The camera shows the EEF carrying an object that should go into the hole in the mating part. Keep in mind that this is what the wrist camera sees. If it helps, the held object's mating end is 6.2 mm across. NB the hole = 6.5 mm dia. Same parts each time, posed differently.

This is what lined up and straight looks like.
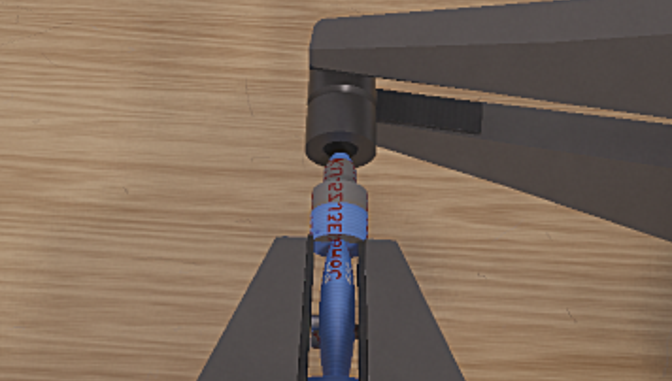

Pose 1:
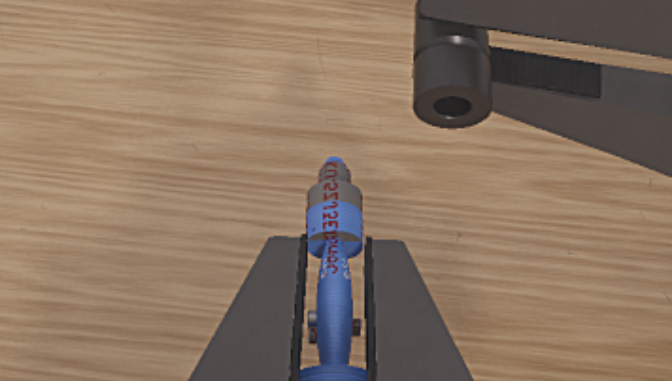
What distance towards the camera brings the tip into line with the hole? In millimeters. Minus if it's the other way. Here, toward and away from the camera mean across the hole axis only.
16
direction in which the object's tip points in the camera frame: [0.02, -0.71, 0.71]

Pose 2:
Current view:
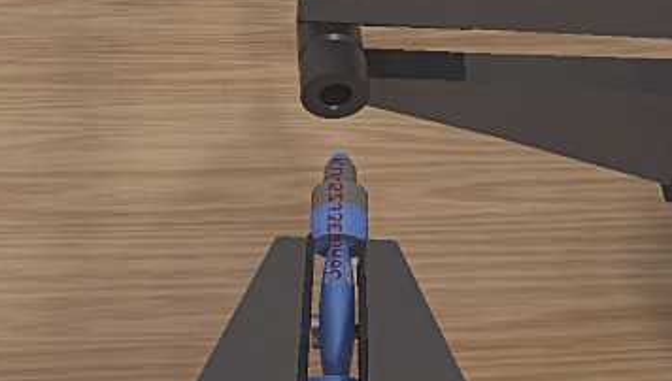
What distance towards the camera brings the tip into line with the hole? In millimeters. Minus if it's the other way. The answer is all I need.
4
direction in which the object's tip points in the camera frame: [0.04, -0.77, 0.64]

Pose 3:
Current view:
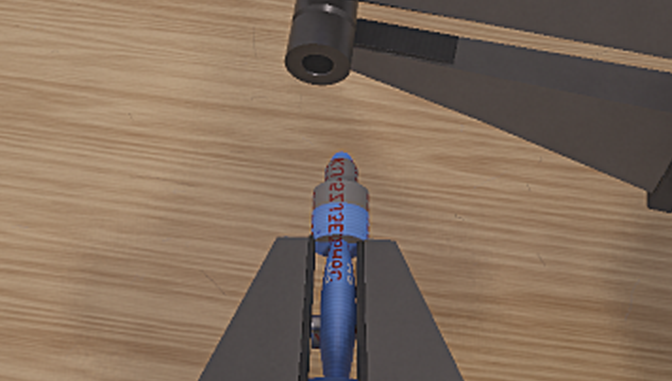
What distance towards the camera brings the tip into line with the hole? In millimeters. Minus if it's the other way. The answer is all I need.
1
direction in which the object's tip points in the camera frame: [0.05, -0.78, 0.63]

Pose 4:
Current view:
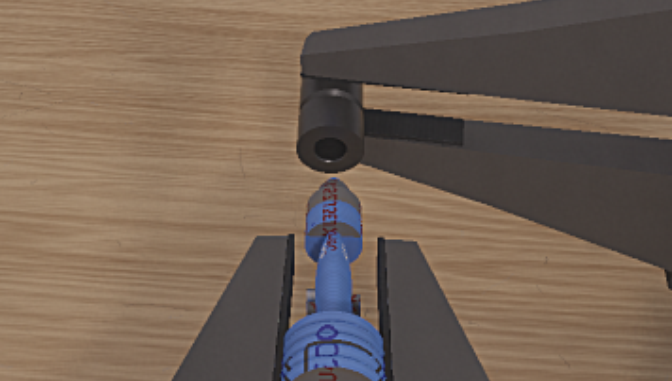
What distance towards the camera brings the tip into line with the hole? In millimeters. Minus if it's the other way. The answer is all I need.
2
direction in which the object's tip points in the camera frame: [0.03, -0.42, 0.91]

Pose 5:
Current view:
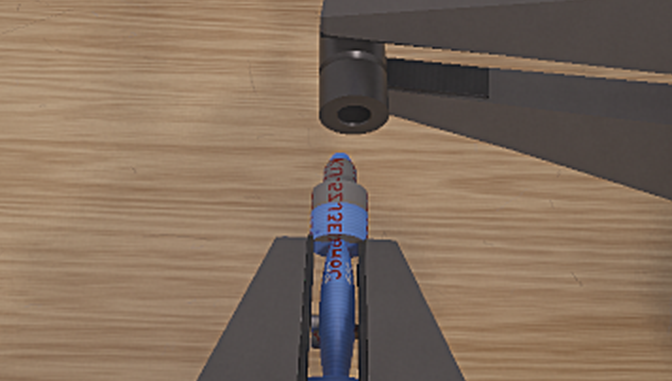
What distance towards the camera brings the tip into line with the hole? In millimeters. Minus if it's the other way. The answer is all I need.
1
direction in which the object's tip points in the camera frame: [0.04, -0.77, 0.64]

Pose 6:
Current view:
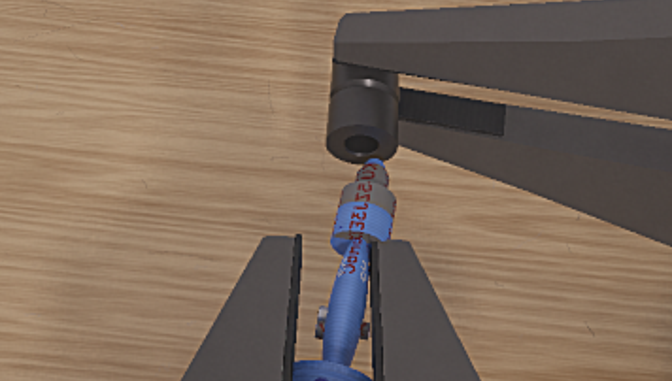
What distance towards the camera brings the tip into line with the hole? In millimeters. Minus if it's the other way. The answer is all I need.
3
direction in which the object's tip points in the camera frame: [0.22, -0.69, 0.69]

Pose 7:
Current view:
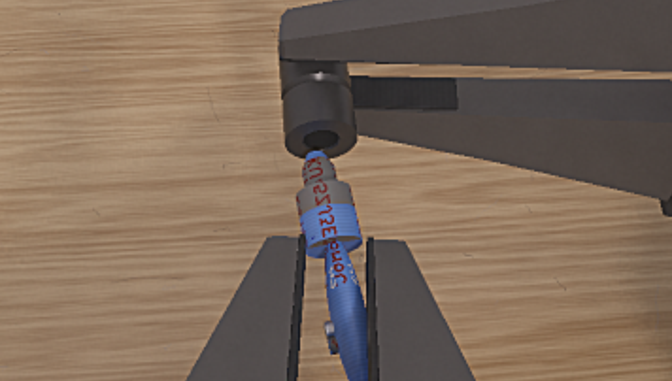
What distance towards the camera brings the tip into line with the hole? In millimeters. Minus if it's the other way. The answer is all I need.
2
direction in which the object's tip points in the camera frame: [-0.18, -0.81, 0.56]
